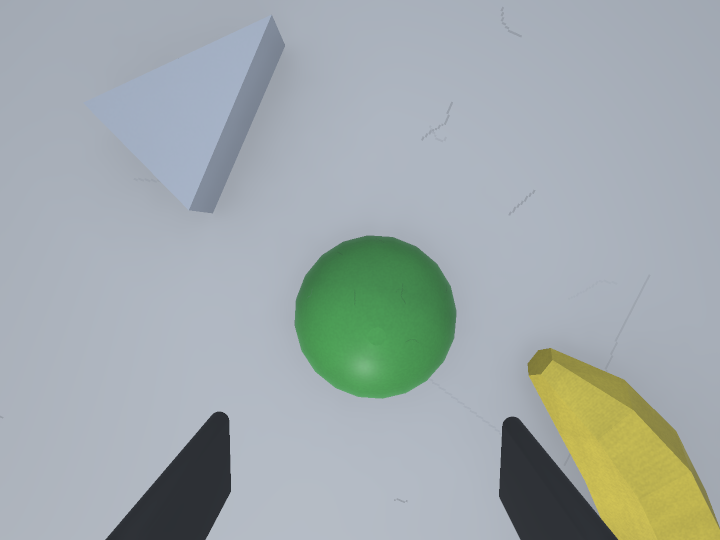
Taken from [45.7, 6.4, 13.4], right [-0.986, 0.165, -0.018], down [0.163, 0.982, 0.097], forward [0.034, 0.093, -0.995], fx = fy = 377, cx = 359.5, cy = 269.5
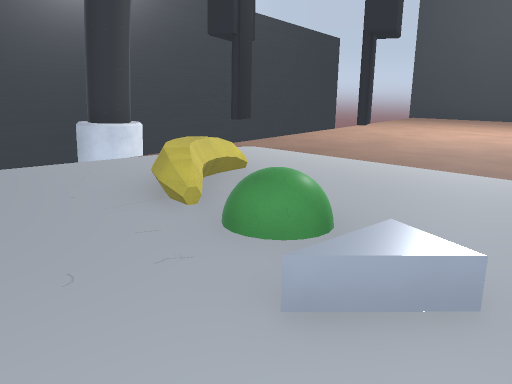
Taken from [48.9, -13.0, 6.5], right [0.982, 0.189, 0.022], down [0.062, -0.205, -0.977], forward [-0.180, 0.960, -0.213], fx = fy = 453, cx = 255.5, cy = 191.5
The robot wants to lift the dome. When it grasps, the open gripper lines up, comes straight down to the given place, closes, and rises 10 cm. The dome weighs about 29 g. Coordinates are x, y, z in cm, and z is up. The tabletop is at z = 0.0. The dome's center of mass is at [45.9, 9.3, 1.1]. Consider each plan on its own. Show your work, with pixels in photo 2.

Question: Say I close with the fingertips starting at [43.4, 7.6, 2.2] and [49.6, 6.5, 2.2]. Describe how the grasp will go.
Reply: Open fingertips: [221, 184] and [354, 198]
Their height above the table: 2.2 cm
Way in: clear.
The fingers overlap it by 0.5 cm from their tips.
They meet a corner or a slope.
That's too steep for friction to hold.
Answer: It slips out as the fingers close.

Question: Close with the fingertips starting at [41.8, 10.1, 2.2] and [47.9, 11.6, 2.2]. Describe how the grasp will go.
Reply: Open fingertips: [204, 173] and [321, 175]
Their height above the table: 2.2 cm
Way in: clear.
The fingers overlap it by 0.6 cm from their tips.
They meet a corner or a slope.
That's too steep for friction to hold.
Answer: It slips out of the fingers as they lift.
